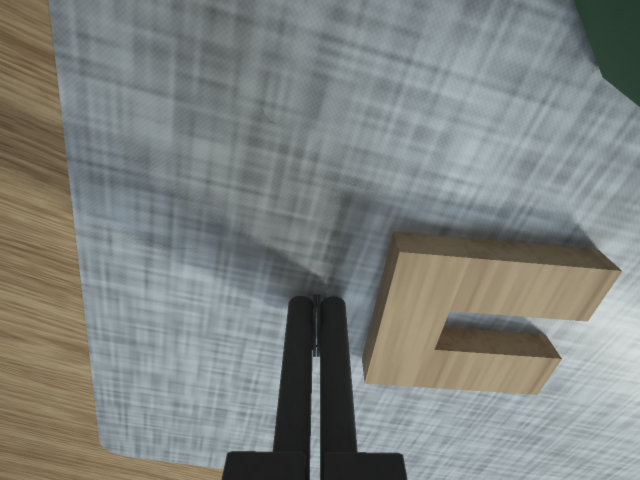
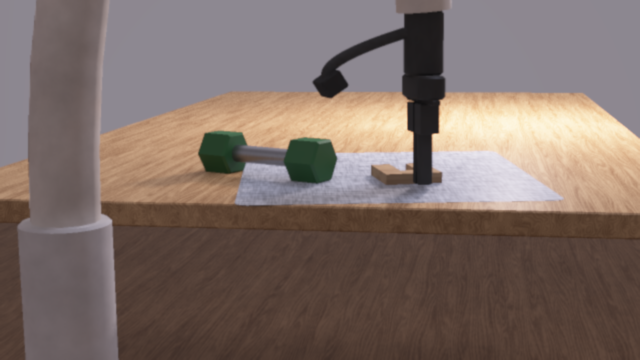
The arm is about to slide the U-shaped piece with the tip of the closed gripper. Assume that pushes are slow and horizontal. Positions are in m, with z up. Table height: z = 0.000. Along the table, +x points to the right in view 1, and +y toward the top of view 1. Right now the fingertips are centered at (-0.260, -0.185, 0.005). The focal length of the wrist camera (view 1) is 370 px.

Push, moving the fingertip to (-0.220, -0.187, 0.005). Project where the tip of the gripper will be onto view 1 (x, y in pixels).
(409, 314)

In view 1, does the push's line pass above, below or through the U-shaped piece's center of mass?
Through it

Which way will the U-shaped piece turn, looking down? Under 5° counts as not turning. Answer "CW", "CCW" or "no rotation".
no rotation

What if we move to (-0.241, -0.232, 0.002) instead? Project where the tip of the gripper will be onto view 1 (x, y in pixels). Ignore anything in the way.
(355, 374)
